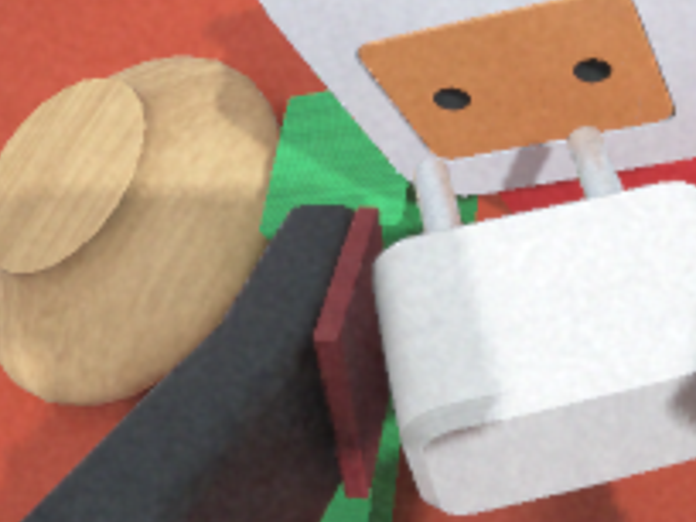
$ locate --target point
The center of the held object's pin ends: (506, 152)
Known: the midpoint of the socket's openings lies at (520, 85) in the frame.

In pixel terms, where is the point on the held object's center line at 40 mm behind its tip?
(596, 440)

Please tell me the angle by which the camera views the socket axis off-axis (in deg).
53.1°

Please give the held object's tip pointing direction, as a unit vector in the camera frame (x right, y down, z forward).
[-0.25, -0.71, 0.65]

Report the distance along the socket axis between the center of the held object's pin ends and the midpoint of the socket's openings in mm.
10.9 mm

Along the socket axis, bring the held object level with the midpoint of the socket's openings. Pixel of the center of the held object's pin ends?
(508, 80)

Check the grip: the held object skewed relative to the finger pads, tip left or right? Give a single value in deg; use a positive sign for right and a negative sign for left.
-14.1

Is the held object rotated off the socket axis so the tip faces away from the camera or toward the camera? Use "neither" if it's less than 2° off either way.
away

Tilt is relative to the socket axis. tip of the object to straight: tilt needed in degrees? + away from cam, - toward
-11.6°

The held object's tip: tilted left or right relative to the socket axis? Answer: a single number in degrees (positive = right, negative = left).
-13.4

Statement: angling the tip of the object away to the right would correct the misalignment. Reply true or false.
true

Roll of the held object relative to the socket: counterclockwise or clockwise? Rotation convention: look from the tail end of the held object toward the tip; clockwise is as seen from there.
clockwise

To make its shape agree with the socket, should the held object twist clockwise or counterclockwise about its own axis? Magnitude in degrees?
counterclockwise, 17.1°

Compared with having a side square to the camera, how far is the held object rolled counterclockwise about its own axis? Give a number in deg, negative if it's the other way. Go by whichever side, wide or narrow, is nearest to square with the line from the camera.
-7.6
